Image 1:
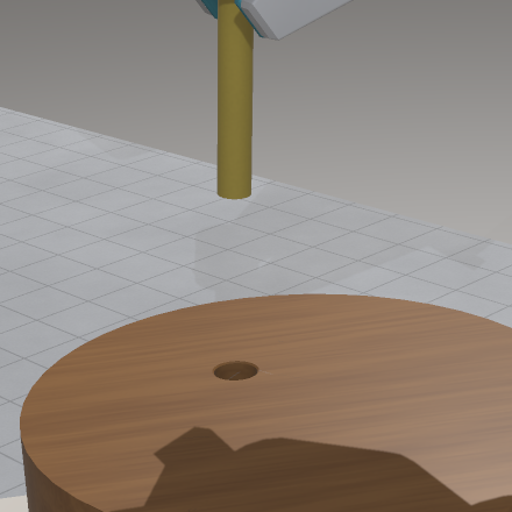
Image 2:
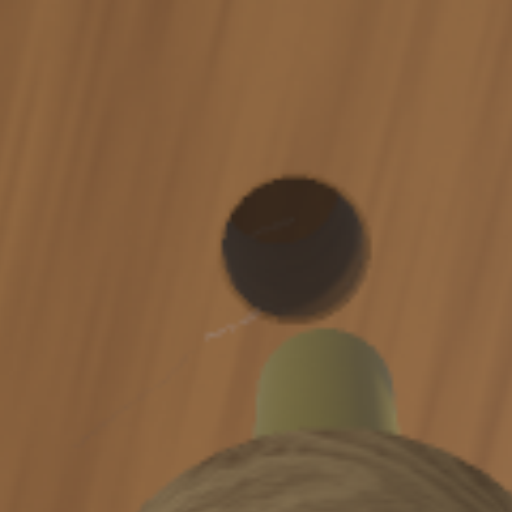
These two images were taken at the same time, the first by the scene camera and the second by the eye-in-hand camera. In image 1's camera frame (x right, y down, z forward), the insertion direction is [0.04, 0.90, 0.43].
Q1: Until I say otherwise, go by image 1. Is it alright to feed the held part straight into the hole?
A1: No. Swing the held part's rear end 3 degrees to the left, pivoting on its leading end. Move the held part 1.2 mm to the left. Then slide it straight in.
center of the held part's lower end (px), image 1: [234, 193]
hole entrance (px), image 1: [235, 370]
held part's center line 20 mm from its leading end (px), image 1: [235, 98]
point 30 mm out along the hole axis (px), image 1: [230, 238]
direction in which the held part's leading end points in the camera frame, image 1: [0.00, 0.89, 0.45]
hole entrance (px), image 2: [293, 249]
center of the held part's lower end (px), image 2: [325, 394]
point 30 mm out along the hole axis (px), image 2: [314, 334]
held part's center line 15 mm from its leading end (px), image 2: [327, 471]
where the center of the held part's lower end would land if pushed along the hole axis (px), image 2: [296, 269]
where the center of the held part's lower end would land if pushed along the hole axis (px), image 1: [241, 368]
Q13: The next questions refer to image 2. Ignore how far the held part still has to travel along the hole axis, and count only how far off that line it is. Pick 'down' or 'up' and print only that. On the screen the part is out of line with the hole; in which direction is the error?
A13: down
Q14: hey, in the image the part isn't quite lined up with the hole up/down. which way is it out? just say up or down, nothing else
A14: down
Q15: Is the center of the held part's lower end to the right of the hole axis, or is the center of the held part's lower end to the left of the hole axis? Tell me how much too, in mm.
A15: 0.2 mm right
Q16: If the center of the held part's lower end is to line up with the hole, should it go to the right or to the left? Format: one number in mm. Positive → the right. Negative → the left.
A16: -0.2
